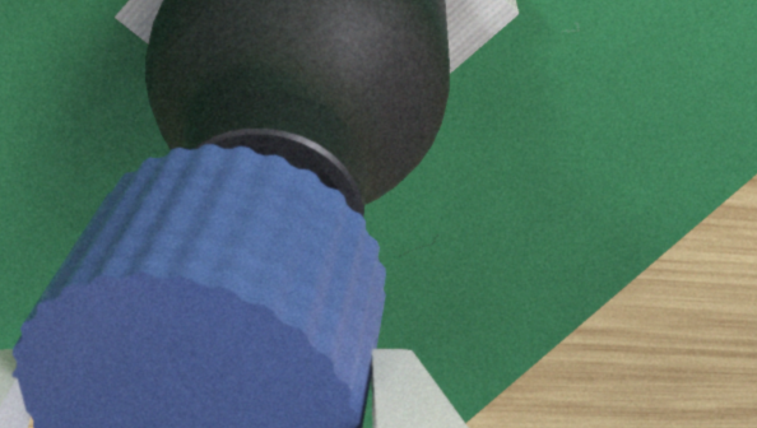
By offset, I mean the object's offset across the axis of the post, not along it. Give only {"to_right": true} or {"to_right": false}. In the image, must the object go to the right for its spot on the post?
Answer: {"to_right": true}

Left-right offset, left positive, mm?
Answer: 1.7 mm

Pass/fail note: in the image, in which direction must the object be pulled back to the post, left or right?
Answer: Right

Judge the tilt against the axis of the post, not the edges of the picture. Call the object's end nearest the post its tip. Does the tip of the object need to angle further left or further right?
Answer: Further left

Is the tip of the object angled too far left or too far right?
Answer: Too far right

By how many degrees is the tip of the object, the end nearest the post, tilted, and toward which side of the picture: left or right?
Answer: 5° to the right

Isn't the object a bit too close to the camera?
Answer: Yes
